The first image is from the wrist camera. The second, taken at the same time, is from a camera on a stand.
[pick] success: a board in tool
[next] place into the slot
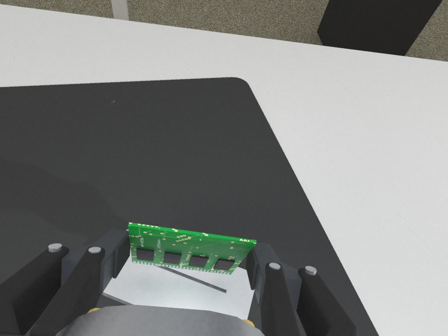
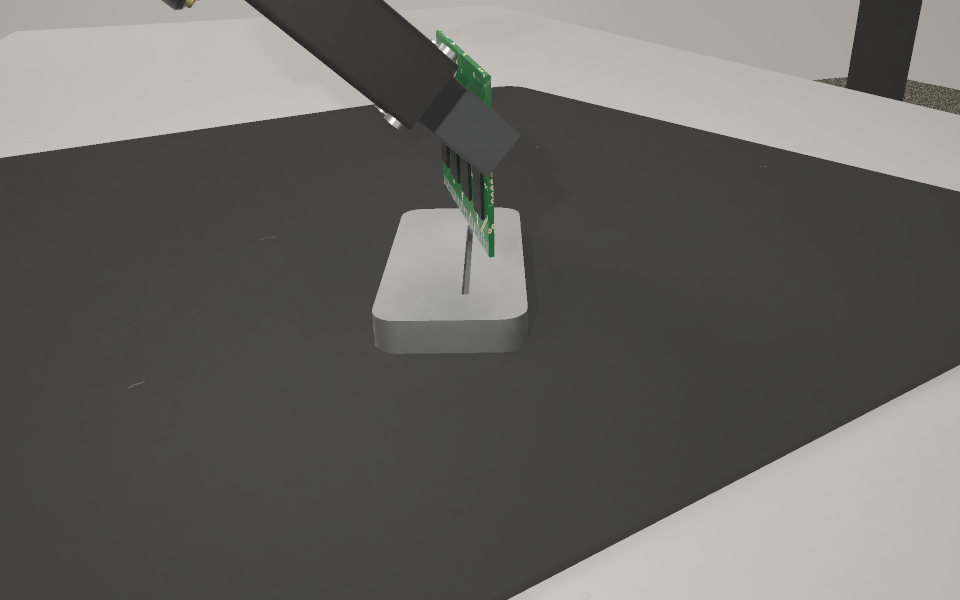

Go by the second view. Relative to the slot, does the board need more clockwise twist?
Yes.

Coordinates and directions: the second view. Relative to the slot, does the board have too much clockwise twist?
No.

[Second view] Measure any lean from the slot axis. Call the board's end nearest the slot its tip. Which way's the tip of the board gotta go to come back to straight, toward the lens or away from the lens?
Toward

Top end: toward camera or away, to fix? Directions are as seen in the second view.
away
